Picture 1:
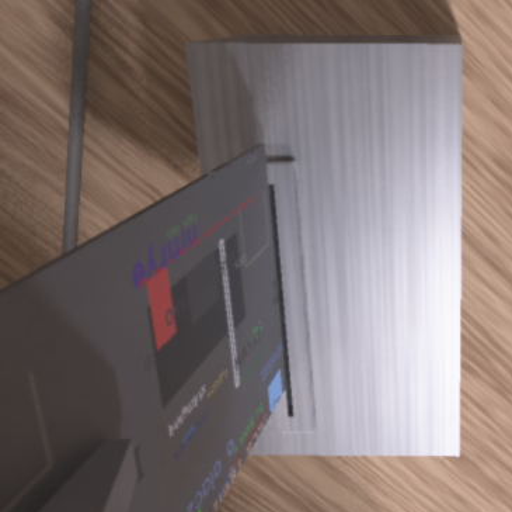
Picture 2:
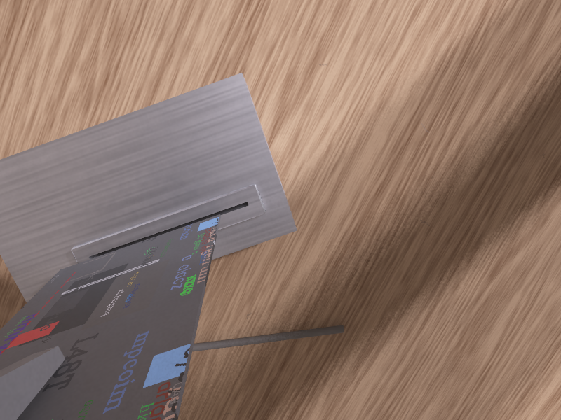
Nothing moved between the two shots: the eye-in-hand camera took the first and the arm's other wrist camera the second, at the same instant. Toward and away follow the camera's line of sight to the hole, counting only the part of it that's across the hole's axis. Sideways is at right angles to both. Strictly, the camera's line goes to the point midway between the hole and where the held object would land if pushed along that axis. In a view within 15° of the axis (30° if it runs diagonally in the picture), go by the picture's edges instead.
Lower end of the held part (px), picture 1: (274, 272)
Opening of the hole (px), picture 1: (281, 307)
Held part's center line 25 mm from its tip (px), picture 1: (224, 331)
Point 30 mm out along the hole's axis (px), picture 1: (235, 387)
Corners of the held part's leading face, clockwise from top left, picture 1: (261, 150), (265, 150), (285, 381), (281, 381)
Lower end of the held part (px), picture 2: (140, 243)
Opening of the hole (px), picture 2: (168, 231)
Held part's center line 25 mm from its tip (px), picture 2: (116, 279)
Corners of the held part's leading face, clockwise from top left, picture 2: (64, 267), (215, 215), (216, 217), (66, 270)
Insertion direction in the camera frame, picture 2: [-0.05, -0.24, 0.97]
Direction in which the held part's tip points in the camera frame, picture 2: [-0.07, -0.30, 0.95]
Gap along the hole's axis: 2.3 mm
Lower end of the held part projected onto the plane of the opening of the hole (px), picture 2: (142, 240)
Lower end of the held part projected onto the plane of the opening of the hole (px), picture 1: (277, 268)
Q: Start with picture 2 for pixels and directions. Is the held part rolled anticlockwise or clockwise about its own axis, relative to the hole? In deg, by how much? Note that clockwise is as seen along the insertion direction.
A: 0.0°
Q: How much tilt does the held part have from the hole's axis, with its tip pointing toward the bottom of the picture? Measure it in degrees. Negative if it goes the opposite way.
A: -3.8
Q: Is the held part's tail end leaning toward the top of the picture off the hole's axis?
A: No
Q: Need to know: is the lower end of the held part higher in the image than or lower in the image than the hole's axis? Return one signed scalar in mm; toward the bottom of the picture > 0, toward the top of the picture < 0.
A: 3.1
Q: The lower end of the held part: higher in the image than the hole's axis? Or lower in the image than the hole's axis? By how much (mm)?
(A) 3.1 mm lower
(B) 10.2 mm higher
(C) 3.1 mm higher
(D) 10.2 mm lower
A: A
